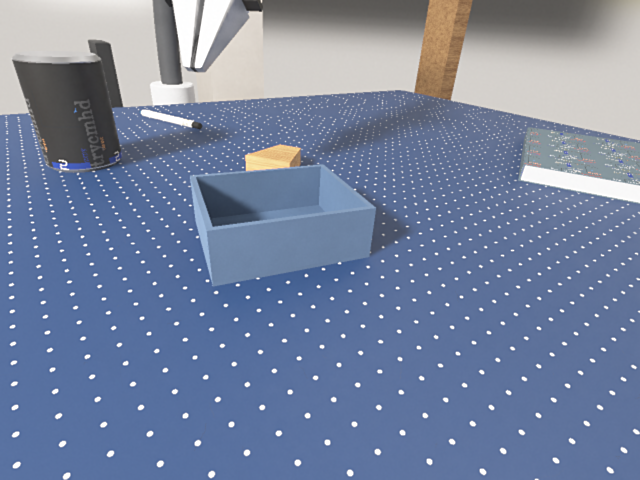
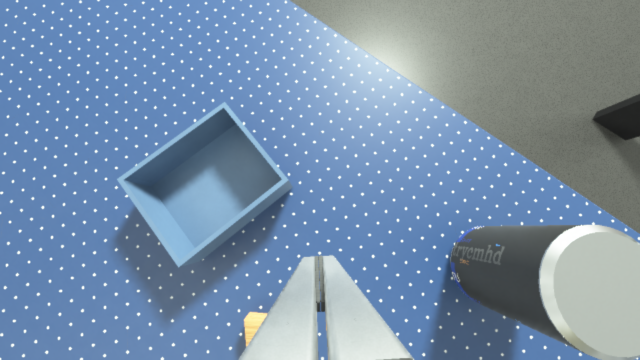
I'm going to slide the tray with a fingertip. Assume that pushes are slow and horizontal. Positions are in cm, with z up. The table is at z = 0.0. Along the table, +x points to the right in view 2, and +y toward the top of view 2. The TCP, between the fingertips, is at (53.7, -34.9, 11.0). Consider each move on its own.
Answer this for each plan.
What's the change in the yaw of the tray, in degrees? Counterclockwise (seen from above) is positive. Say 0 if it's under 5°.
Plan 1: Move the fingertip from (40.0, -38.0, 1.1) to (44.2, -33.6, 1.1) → 17
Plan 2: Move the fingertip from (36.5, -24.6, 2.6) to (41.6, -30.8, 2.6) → 40
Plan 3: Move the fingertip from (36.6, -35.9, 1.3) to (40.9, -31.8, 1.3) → 0
